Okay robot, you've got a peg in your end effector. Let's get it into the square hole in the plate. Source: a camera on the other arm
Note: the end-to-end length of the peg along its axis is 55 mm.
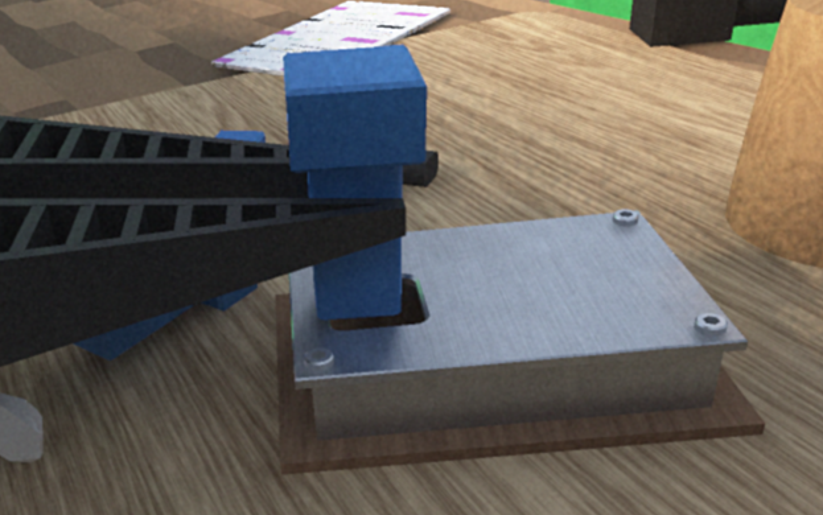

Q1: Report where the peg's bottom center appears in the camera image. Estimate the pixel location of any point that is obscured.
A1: (355, 297)

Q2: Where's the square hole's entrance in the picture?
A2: (374, 300)

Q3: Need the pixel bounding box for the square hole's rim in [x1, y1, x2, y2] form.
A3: [325, 274, 428, 330]

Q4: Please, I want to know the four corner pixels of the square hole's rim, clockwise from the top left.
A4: (325, 282), (414, 274), (428, 321), (331, 330)

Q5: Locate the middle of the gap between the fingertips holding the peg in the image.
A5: (397, 193)

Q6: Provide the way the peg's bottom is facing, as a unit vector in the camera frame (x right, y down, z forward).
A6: [0.07, 0.84, 0.54]

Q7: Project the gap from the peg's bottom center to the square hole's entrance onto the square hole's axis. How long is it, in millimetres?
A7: 1.4 mm

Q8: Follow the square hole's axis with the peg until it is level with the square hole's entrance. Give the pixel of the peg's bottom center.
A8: (356, 302)

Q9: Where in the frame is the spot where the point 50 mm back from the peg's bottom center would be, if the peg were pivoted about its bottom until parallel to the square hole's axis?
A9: (344, 88)

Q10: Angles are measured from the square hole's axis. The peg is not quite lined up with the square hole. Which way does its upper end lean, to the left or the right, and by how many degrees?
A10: To the right, 2°

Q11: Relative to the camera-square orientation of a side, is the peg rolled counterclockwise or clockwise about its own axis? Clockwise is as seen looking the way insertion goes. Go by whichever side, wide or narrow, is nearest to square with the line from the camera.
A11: counterclockwise

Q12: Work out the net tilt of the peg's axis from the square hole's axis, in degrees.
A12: 2 degrees
